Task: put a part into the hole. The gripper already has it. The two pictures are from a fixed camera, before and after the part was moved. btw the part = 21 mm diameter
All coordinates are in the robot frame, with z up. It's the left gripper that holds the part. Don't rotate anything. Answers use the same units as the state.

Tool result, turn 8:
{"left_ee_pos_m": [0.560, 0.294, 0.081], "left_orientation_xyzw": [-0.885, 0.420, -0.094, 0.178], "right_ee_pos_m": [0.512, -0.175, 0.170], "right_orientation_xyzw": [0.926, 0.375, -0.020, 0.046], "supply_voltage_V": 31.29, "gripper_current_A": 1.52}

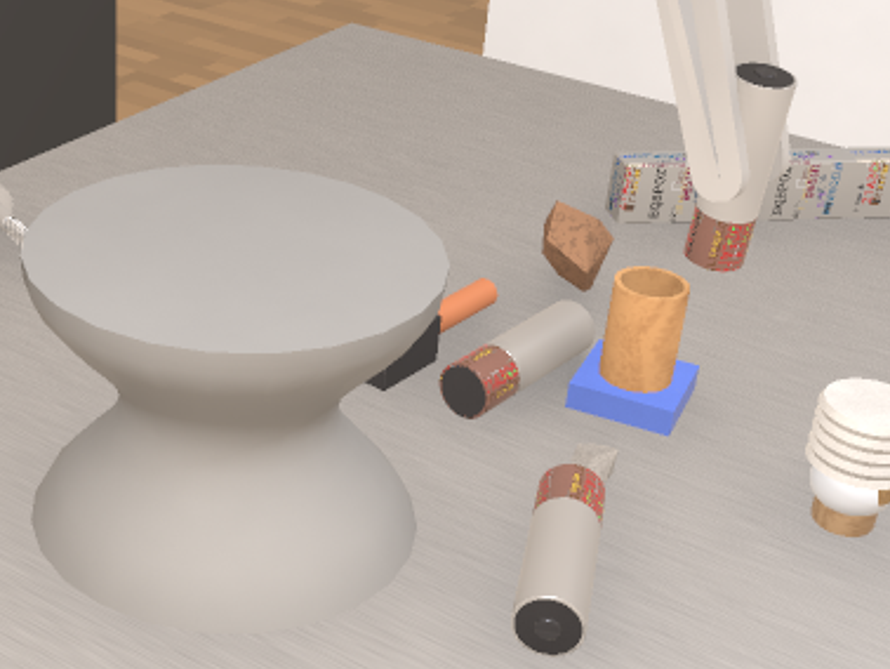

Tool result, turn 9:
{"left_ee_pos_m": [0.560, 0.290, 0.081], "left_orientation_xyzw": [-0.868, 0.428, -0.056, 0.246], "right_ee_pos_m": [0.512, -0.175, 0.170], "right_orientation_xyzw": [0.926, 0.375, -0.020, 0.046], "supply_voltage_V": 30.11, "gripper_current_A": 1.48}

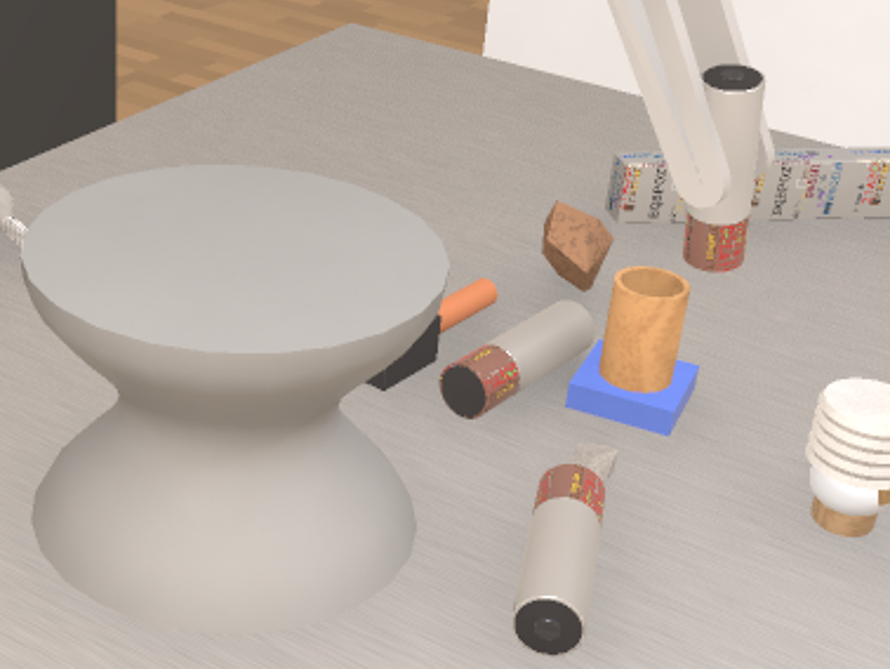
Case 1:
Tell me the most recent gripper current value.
1.48 A
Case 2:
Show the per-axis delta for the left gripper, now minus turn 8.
[0.000, -0.004, 0.000]
